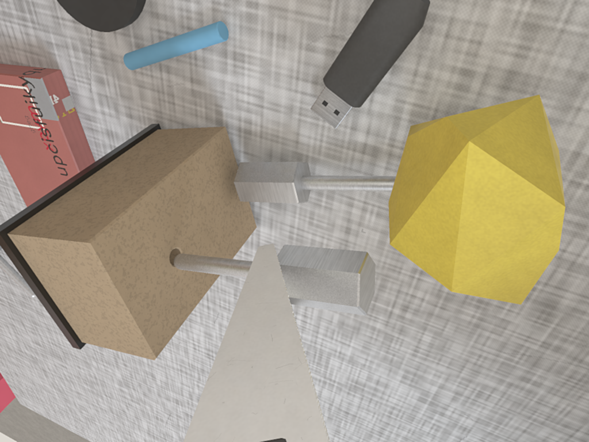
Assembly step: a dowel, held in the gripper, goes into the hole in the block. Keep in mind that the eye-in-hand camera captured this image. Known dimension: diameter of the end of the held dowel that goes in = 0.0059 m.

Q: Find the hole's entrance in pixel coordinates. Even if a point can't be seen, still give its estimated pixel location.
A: [176, 257]
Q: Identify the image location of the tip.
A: [175, 260]
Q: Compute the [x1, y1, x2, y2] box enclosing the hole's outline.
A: [170, 248, 182, 265]
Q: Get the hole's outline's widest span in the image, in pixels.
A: 17 px
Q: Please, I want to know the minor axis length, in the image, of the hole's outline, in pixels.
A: 11 px
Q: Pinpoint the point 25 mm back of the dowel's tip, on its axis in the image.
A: [233, 267]
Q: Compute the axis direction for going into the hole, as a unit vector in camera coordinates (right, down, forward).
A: [-0.90, -0.06, 0.43]
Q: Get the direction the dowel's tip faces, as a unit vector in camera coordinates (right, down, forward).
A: [-0.90, -0.06, 0.43]
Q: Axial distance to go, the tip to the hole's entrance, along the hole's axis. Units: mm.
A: 1 mm
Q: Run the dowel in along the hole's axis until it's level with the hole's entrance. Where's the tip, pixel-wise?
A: [172, 260]
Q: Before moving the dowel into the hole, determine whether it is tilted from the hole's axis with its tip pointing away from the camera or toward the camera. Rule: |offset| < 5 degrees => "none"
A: none
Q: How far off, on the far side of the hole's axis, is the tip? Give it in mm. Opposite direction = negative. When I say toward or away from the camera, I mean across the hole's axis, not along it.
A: -2
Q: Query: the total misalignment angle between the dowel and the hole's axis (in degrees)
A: 0 degrees
